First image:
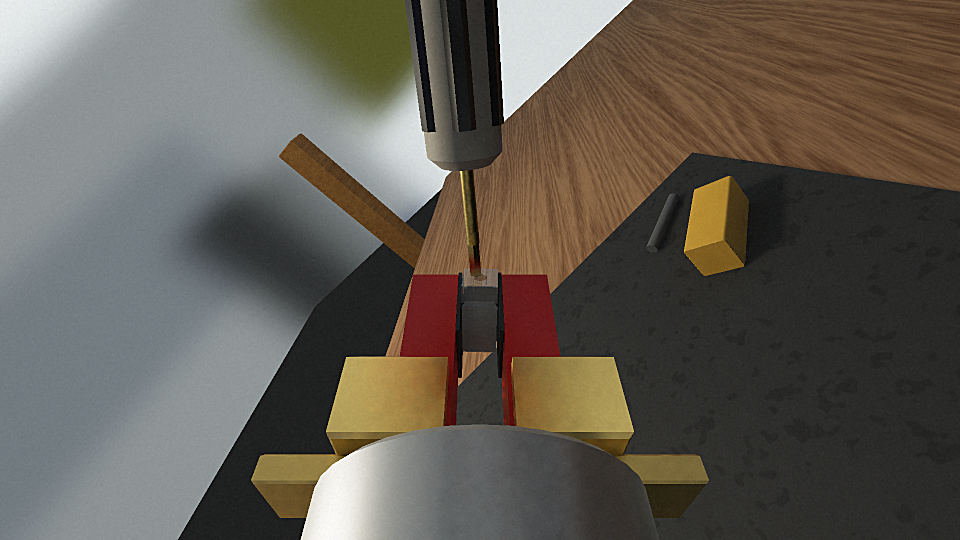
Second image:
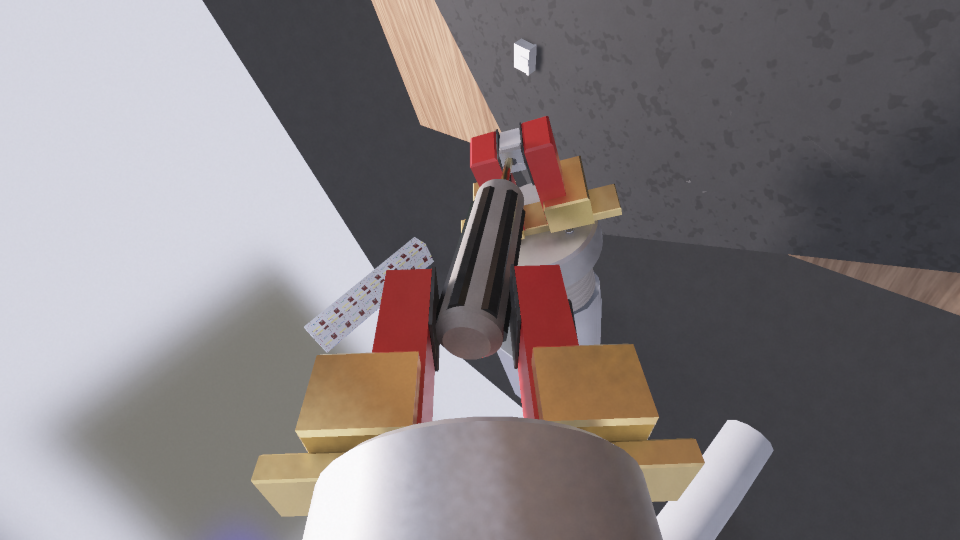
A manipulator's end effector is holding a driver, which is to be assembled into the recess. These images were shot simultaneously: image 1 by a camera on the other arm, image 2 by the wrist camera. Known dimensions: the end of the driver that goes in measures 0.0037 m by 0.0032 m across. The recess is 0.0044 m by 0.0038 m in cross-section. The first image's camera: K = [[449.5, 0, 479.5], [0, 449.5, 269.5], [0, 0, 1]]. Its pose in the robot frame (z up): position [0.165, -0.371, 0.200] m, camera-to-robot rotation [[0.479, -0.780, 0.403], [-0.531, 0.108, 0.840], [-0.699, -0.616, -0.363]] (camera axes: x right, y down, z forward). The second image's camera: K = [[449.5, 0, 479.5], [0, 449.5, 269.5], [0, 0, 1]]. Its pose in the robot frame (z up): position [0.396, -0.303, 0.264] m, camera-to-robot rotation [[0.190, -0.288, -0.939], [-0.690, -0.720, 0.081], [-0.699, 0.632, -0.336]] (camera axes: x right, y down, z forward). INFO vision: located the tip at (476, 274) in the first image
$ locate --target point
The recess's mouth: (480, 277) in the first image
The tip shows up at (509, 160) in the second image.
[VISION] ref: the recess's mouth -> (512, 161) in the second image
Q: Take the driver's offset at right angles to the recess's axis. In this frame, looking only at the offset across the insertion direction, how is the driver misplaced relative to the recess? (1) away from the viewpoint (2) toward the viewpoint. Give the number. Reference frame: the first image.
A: 1

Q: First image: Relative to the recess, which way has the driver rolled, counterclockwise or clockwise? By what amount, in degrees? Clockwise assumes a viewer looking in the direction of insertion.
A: Hard to tell from this view: probably between 13 degrees clockwise and 20 degrees counterclockwise. I'd look again from closer, or from another side.

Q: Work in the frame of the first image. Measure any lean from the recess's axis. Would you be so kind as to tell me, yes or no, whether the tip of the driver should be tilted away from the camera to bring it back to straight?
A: Yes

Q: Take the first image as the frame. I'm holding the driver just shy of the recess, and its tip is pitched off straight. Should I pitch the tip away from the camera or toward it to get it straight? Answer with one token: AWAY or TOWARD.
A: AWAY

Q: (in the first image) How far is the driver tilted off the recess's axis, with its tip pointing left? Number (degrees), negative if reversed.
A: -5

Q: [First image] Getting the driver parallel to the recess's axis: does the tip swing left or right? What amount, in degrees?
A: Left, 5 degrees
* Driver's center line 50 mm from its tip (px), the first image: (459, 92)
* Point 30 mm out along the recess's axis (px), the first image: (481, 176)
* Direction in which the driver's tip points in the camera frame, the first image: [0.08, 0.90, 0.43]
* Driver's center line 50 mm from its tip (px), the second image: (495, 220)
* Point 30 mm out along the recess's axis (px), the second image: (512, 196)
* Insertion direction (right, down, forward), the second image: [0.06, -0.66, 0.75]
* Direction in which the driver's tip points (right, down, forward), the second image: [0.16, -0.64, 0.75]
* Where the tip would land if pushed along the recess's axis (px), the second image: (509, 160)
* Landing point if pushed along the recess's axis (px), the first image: (476, 275)

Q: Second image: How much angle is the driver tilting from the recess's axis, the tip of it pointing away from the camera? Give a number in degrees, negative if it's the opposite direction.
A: 1
